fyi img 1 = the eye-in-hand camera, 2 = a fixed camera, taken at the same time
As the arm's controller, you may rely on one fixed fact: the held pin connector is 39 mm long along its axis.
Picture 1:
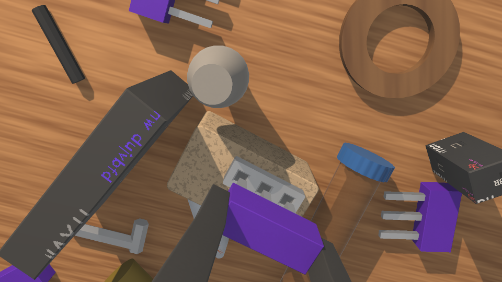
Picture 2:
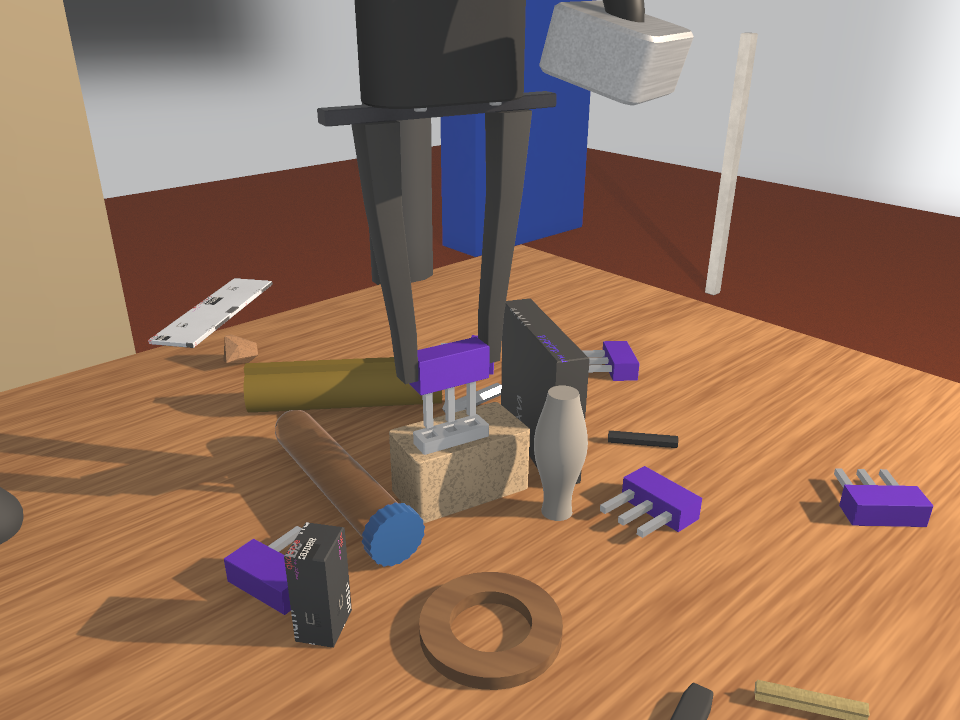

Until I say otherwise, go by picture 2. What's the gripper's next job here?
It's lined up and straight, so guide it straight in.
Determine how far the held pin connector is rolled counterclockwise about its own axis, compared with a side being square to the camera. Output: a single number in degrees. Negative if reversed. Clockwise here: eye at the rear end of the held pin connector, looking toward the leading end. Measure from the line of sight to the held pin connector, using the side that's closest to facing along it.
27
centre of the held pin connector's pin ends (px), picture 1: [265, 194]
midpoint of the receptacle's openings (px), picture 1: [264, 189]
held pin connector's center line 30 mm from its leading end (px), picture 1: [268, 226]
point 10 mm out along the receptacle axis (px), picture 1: [264, 198]
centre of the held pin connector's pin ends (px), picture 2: [450, 420]
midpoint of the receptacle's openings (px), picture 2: [451, 428]
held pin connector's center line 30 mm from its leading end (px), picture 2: [449, 366]
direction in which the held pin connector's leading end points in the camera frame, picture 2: [0.00, 0.90, 0.44]
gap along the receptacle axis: 0.0047 m
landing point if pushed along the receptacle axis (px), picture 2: [450, 428]
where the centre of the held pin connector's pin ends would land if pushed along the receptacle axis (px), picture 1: [264, 190]
